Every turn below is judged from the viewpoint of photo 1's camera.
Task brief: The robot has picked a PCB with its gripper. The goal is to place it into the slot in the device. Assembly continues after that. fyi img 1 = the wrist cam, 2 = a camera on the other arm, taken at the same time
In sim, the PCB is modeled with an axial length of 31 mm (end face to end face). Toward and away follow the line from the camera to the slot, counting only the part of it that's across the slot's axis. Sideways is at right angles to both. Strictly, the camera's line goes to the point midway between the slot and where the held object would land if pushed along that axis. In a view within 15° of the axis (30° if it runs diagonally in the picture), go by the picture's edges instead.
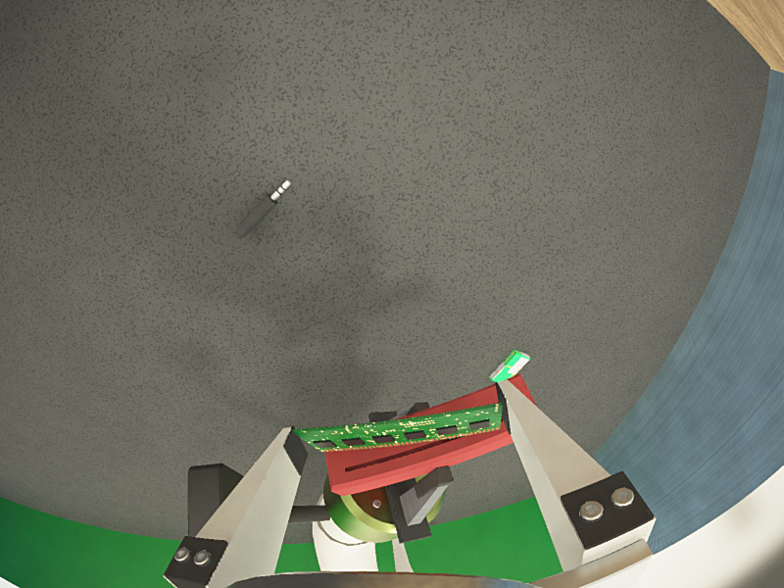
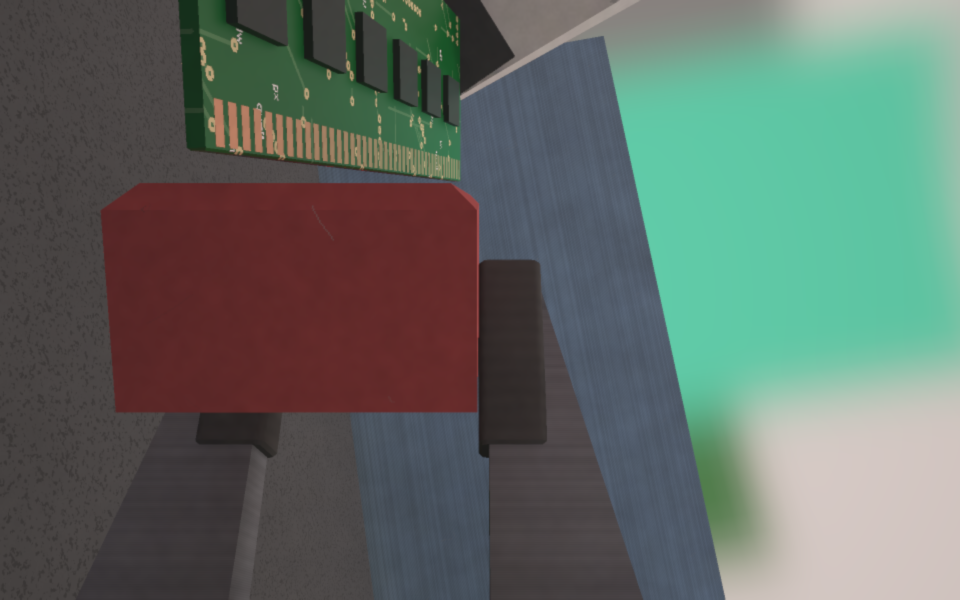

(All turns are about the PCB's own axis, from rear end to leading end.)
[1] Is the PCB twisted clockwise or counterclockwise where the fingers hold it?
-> Clockwise
